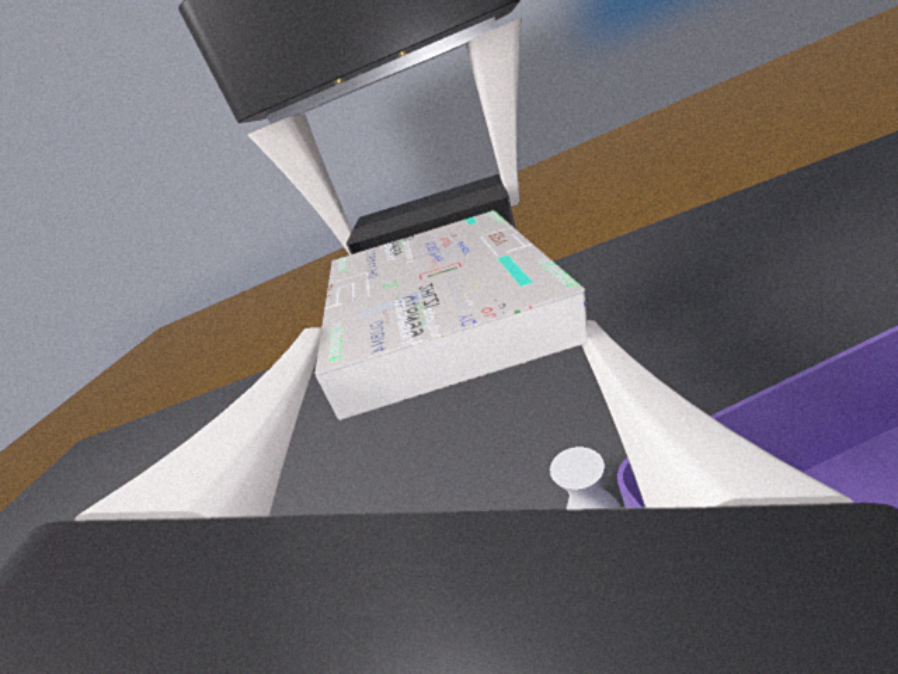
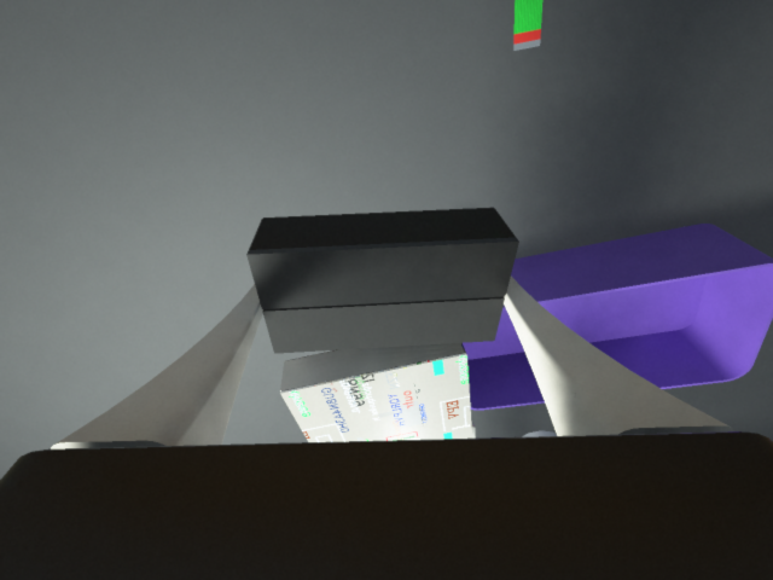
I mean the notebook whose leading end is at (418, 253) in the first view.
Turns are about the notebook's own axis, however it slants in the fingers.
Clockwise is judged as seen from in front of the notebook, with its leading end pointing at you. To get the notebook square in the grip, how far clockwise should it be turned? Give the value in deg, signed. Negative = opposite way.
-13
